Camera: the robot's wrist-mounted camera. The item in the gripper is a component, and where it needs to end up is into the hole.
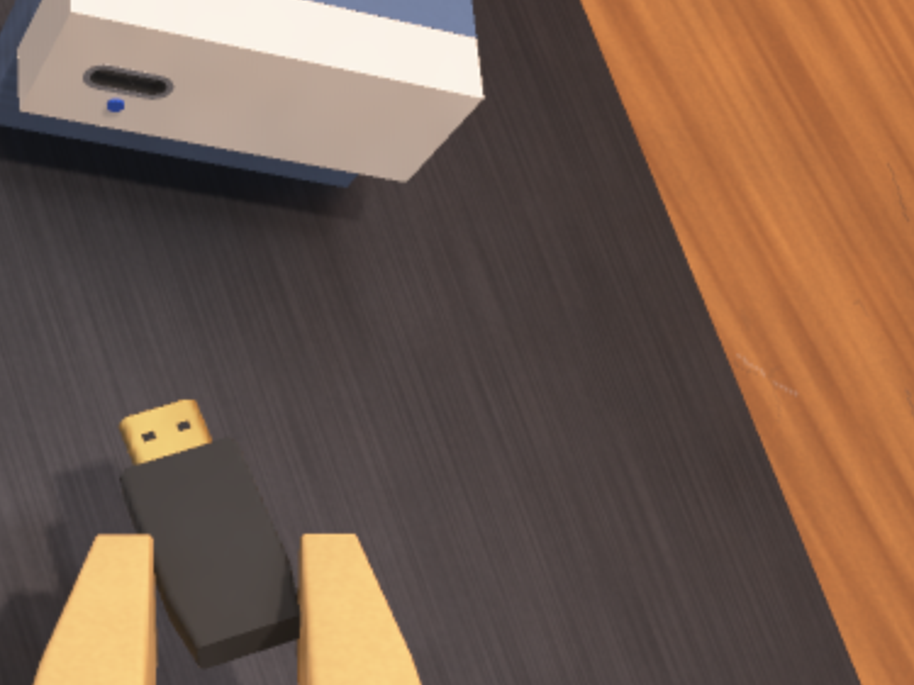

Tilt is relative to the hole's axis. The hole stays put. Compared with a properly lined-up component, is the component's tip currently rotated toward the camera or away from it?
The tip is rotated 14.3° away from the camera.
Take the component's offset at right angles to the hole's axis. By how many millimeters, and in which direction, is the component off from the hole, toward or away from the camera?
3.0 mm toward the camera
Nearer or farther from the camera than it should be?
nearer
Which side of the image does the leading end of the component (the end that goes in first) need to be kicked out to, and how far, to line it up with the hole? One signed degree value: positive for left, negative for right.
-15.1°
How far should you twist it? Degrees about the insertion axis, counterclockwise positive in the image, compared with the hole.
-23.1
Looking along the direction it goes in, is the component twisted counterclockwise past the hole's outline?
Yes.
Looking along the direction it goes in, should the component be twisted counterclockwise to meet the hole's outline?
No.
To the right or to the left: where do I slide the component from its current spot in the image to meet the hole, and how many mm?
To the left, 1.1 mm
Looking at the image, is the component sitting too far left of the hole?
No
